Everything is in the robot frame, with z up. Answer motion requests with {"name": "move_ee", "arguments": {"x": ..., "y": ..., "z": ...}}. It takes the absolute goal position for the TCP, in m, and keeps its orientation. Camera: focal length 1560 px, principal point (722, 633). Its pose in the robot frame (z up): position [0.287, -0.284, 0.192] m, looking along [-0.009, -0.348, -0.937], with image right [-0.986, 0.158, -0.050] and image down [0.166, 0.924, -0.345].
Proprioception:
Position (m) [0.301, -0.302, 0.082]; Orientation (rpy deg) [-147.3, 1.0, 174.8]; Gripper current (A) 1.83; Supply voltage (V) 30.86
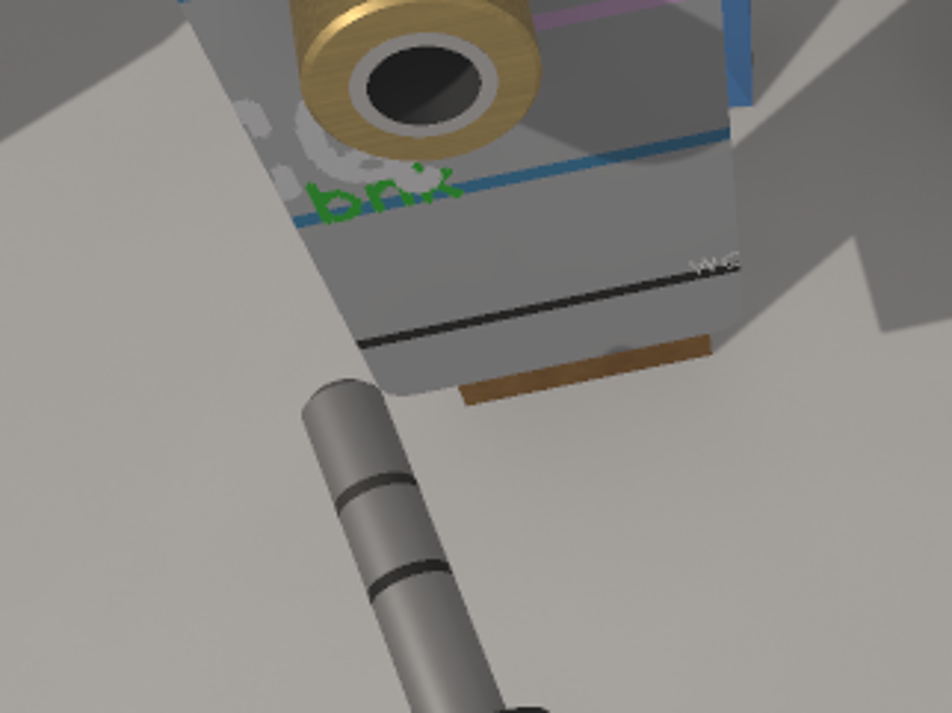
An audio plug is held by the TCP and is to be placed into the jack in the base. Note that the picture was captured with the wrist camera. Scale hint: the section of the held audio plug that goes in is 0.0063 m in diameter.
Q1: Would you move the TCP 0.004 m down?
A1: {"name": "move_ee", "arguments": {"x": 0.301, "y": -0.302, "z": 0.078}}
